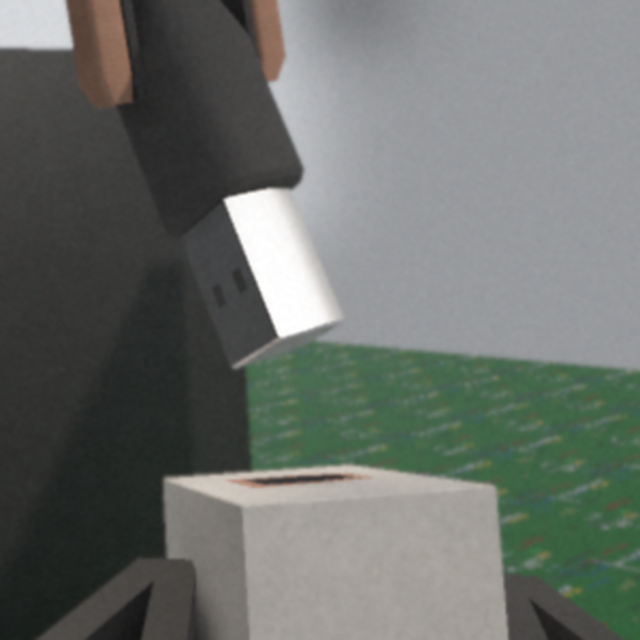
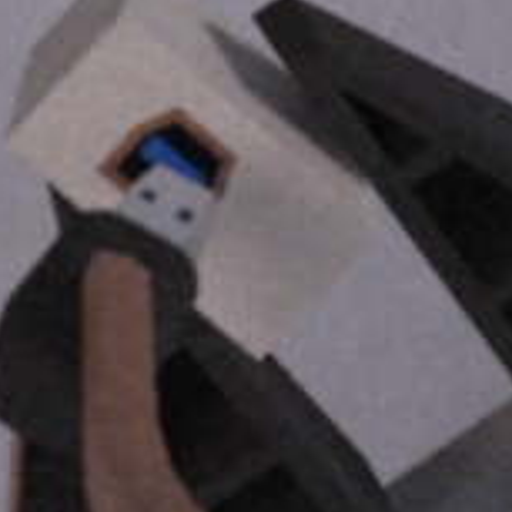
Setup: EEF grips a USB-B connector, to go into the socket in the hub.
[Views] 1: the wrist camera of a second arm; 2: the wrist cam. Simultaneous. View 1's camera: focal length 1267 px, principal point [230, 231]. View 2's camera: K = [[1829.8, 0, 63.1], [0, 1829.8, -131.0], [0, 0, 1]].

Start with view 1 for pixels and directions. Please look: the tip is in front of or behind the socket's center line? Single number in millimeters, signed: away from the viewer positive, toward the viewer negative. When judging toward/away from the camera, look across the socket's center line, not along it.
0
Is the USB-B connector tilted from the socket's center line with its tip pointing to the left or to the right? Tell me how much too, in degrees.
Right, 18°
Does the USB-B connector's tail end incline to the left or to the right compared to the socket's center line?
Left
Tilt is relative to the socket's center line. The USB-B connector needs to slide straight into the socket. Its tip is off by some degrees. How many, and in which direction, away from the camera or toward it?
5 degrees, toward the camera.
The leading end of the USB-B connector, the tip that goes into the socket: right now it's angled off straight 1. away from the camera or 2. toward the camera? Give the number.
2
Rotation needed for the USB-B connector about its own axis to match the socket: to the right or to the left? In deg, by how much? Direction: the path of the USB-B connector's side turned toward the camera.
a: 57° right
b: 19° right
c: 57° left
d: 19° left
d
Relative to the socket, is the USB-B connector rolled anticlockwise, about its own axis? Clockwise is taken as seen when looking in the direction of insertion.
Yes
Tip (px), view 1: [292, 343]
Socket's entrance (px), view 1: [300, 479]
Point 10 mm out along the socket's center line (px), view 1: [292, 352]
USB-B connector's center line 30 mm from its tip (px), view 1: [159, 16]
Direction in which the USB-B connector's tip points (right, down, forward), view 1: [0.37, 0.91, -0.22]
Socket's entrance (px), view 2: [172, 168]
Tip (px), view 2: [172, 210]
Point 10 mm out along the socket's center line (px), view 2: [172, 207]
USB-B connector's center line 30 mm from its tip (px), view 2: [44, 389]
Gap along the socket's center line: 11 mm
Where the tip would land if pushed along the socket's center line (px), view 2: [173, 169]
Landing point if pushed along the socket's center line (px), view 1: [300, 479]
